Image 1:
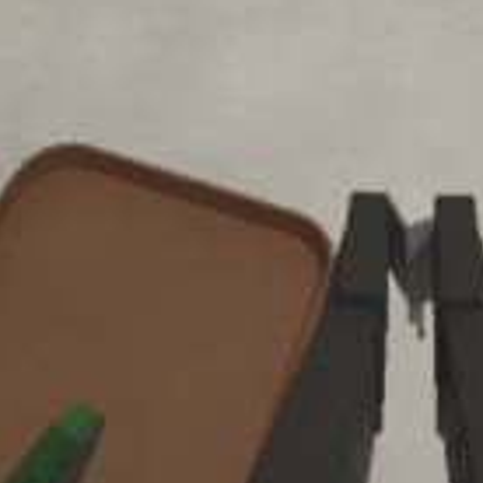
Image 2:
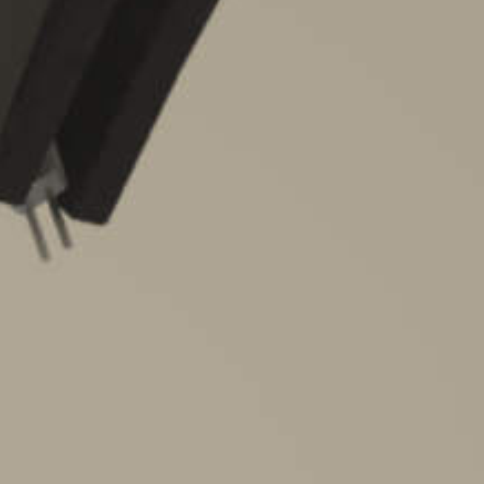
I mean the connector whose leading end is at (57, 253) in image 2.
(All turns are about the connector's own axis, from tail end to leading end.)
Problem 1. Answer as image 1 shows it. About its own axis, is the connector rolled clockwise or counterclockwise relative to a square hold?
counterclockwise
